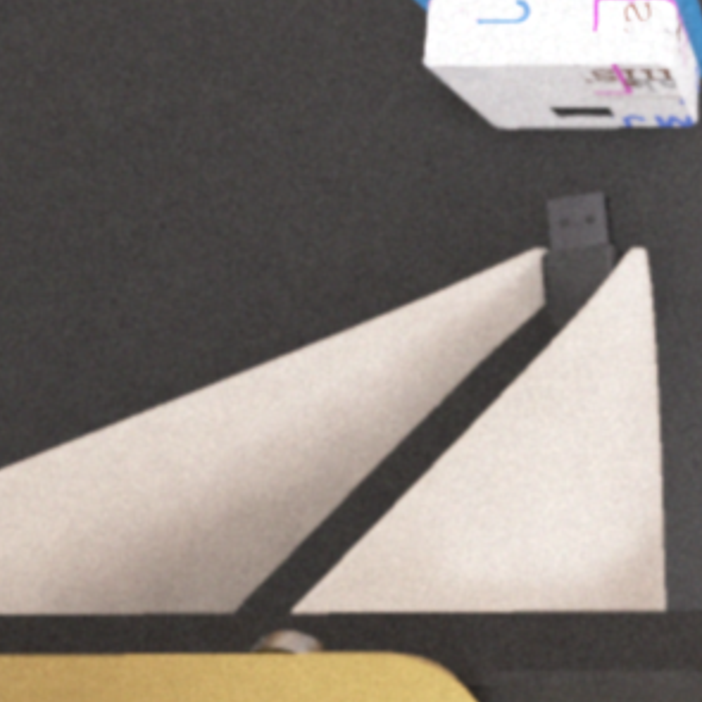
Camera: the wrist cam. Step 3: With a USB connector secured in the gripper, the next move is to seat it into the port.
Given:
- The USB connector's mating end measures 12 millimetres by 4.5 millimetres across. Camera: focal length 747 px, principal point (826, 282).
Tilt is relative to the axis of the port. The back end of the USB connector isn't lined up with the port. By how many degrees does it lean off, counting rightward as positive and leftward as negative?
+7°
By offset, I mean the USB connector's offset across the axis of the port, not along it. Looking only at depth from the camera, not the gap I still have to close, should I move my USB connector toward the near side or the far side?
Toward the far side.
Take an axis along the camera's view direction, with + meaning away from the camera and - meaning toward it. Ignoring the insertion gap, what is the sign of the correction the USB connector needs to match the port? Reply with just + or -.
+
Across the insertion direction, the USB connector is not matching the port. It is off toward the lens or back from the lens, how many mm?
Toward the lens, 4.9 mm.
